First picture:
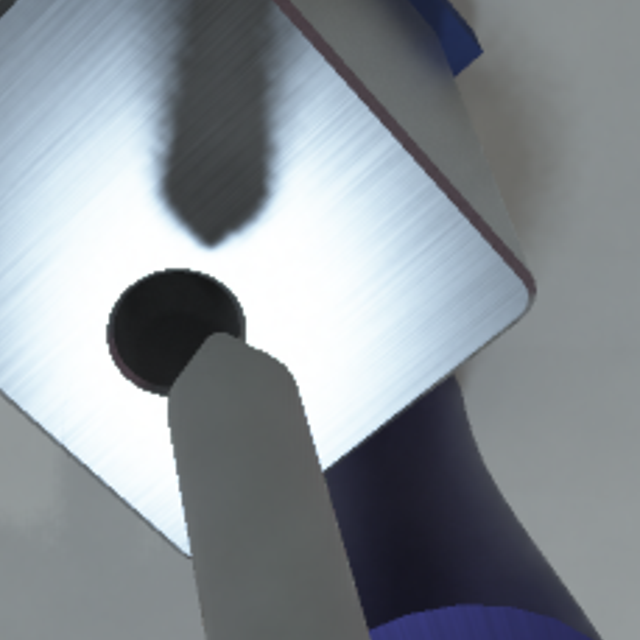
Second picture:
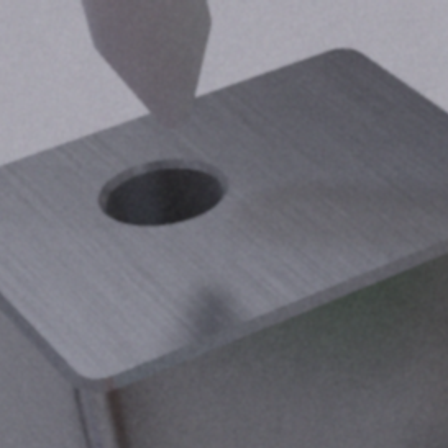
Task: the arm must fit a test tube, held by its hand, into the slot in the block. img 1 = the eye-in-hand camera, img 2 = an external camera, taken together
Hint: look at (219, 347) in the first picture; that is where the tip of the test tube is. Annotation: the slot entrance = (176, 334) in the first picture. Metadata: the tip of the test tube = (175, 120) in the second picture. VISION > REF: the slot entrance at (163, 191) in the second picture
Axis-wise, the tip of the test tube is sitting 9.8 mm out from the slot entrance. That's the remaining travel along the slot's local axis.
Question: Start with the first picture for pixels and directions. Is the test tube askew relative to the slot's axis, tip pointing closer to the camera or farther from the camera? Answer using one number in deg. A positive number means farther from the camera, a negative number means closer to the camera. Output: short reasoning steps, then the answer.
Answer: Tip at (219, 347)
30 mm back along its center line: (267, 556)
If it were straight, that would be at (238, 545)
The difference has a component of 13.8 px farther from the camera
At about 11.78 px/mm, that's 13.8 / 11.78 = 1.2 mm
Its rear end leans asin(1.2 / 30) = 2° that way, so its tip points closer to the camera
Final answer: -2

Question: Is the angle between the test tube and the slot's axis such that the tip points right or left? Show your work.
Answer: Tip at (219, 347)
30 mm back along its center line: (267, 556)
If it were straight, that would be at (238, 545)
The difference has a component of 29.0 px right
At about 14.1 px/mm, that's 29.0 / 14.1 = 2.1 mm
Its rear end leans asin(2.1 / 30) = 4° that way, so its tip points left
Final answer: left

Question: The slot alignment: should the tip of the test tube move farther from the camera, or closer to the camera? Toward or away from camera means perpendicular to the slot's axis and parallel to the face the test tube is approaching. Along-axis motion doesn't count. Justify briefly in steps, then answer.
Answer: The first picture: tip at (219, 347), slot at (176, 334)
The second picture: tip at (175, 120), slot at (163, 191)
Let g be the gap along the axis, d the offset away from the first picture's camera, and s the offset to the right in the first picture
s ≈ 3.6 mm
In the first picture it looks 1.3 mm out along the axis: 0.45 g + 0.89 d - 0.02 s = 1.3
In the second picture it looks 6.3 mm out along the axis: 0.87 g + 0.15 d - 0.48 s = 6.3
Solving: g = 9.8 mm, d = -3.4 mm
Final answer: farther

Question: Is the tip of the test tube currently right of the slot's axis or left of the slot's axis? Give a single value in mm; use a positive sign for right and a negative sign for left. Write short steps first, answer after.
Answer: Tip at (219, 347), slot at (176, 334)
Gap along the axis ≈ 9.8 mm
Pushed straight in, it lands at (214, 294)
Its miss has a component of 40.8 px right
Scale that way ≈ 11.36 px/mm
Offset = 40.8 / 11.36 = 3.6 mm
Final answer: 3.6
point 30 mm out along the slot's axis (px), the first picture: (187, 516)
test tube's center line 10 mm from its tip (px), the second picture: (151, 27)
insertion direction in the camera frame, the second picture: [0.03, 0.79, 0.61]
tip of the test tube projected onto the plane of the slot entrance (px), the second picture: (192, 210)
